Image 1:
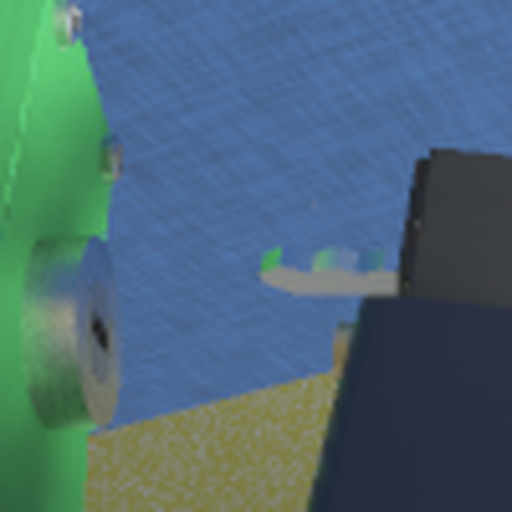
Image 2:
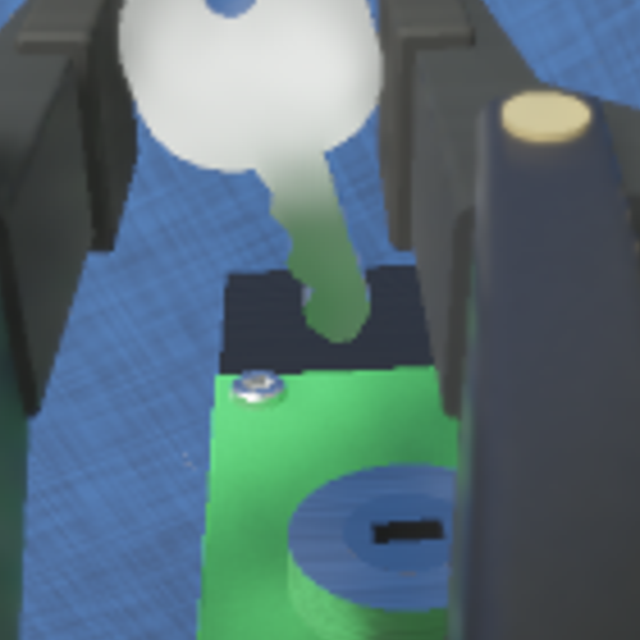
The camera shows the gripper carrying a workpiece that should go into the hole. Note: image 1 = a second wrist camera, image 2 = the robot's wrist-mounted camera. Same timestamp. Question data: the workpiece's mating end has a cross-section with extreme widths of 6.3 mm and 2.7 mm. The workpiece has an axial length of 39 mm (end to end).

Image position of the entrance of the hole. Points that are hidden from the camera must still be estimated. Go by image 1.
(99, 331)

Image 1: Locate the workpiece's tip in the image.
(264, 268)

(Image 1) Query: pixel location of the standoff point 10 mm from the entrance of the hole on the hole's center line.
(180, 328)

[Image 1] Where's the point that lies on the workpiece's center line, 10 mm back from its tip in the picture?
(344, 269)

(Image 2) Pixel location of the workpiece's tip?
(343, 331)

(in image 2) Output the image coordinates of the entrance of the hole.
(408, 531)

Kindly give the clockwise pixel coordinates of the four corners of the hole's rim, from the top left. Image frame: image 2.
(370, 523), (441, 518), (445, 538), (373, 544)

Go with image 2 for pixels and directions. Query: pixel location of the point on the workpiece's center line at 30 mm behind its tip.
(250, 45)

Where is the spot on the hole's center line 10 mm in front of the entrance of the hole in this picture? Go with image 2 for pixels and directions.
(410, 449)

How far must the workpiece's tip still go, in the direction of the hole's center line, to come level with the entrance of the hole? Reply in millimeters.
20.7 mm

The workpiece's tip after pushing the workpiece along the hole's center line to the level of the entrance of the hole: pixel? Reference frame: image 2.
(344, 507)

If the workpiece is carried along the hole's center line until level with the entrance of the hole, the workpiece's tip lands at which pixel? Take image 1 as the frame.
(92, 275)

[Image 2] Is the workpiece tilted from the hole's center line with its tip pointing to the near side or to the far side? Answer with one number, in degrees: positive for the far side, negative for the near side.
13

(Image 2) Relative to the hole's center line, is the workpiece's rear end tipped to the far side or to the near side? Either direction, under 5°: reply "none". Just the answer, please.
Near side

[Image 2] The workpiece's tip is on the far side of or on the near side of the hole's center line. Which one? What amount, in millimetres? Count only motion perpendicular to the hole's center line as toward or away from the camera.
Far side, 3.8 mm

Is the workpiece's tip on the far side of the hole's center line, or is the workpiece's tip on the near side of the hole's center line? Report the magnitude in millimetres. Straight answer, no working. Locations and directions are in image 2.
Far side, 3.8 mm

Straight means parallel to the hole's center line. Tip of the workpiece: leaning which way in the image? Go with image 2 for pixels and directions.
Right
